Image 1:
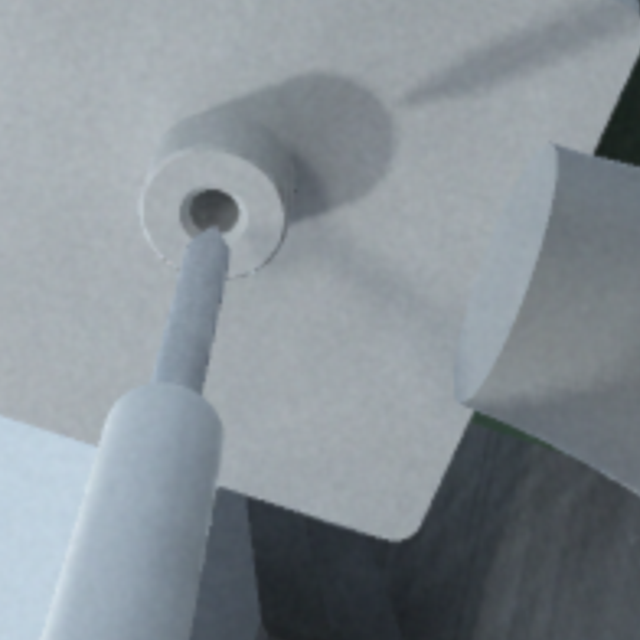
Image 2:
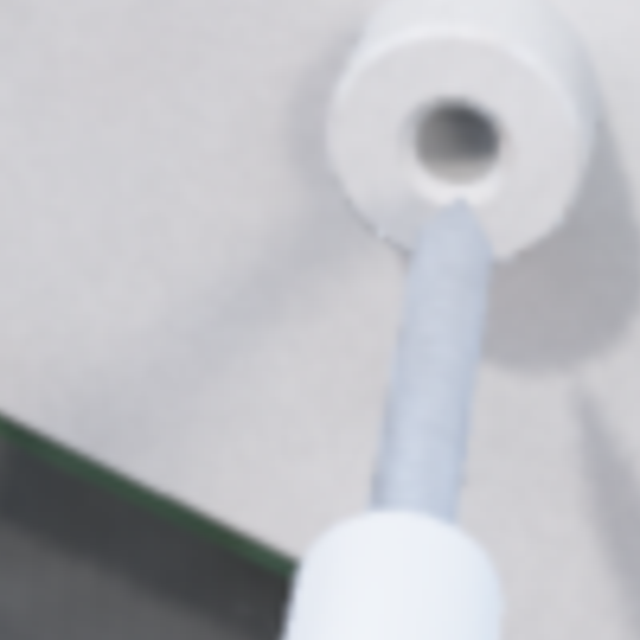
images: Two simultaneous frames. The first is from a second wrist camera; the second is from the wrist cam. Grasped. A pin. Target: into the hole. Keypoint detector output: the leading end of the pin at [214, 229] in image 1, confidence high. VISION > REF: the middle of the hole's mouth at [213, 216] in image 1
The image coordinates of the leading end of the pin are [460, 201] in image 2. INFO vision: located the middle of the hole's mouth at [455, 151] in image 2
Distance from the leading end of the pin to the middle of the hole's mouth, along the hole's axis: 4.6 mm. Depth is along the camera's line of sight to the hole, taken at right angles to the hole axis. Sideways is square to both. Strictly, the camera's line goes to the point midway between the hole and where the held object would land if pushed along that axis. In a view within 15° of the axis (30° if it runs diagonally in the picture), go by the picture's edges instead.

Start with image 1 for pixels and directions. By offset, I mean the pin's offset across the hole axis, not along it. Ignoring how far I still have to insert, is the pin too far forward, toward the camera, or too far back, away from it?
It's too far forward.
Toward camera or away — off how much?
1 mm toward the camera.
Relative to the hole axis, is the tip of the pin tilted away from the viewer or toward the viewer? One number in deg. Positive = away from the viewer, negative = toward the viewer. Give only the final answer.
4
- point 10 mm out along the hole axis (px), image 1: [200, 267]
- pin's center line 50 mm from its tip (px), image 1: [142, 531]
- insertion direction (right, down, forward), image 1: [-0.01, -0.53, 0.85]
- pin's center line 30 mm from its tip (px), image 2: [413, 506]
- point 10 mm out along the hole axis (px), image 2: [428, 231]
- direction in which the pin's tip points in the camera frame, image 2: [-0.07, -0.55, 0.83]
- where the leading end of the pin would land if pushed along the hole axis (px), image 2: [472, 165]
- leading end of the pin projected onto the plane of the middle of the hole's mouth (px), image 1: [219, 206]
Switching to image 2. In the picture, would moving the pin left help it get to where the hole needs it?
Yes
